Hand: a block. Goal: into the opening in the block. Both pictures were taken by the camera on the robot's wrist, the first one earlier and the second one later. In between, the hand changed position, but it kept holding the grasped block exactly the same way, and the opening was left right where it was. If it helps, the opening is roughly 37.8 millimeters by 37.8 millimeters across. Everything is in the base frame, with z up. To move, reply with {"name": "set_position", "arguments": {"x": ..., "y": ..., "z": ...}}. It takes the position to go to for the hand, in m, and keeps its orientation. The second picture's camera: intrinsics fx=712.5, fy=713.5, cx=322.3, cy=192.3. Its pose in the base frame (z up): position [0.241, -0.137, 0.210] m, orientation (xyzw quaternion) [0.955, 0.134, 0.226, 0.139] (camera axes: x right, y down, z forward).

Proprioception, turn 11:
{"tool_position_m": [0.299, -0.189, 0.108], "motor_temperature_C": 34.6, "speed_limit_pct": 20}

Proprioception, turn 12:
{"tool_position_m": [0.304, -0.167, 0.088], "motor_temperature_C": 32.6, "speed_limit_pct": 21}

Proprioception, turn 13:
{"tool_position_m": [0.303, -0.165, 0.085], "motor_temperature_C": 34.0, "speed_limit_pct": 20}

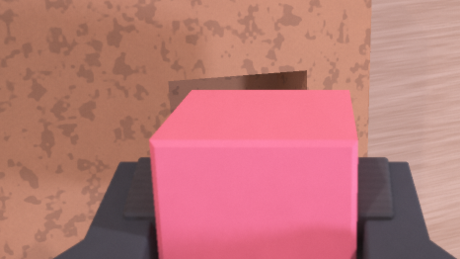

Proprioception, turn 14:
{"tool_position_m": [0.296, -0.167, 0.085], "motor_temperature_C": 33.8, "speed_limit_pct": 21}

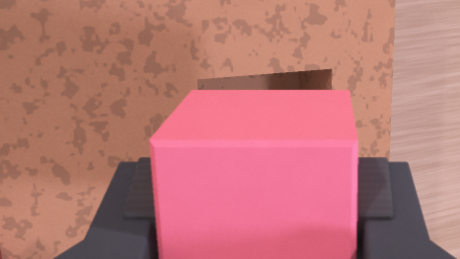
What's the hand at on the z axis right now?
0.085 m
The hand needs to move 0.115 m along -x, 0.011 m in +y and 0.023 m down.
{"name": "set_position", "arguments": {"x": 0.181, "y": -0.156, "z": 0.062}}
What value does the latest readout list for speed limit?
21%
